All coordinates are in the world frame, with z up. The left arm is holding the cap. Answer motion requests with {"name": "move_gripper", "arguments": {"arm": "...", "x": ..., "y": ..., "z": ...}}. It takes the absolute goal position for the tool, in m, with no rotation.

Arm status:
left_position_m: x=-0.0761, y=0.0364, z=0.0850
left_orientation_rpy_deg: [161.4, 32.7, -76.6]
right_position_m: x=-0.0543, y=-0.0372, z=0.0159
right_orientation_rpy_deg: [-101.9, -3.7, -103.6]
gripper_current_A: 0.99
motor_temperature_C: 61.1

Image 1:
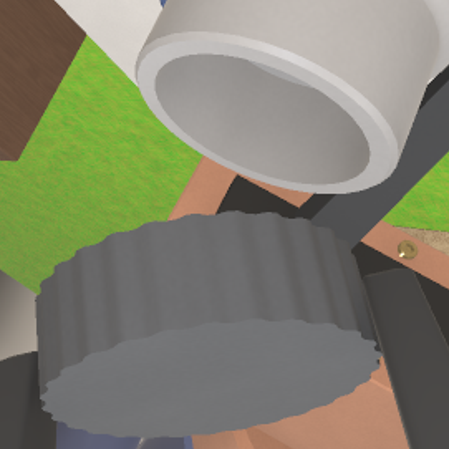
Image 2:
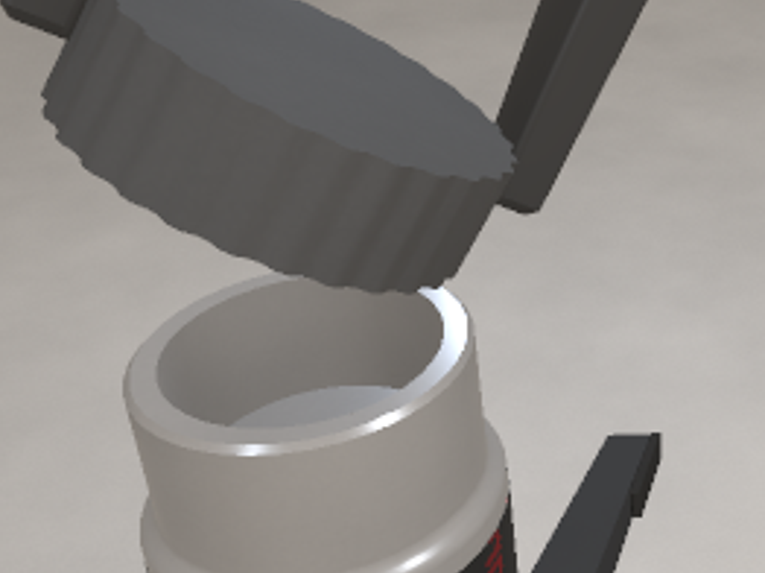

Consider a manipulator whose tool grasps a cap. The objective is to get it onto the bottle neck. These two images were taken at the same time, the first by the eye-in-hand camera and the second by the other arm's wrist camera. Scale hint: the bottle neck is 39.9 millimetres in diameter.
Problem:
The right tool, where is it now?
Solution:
x=-0.0543, y=-0.0372, z=0.0159
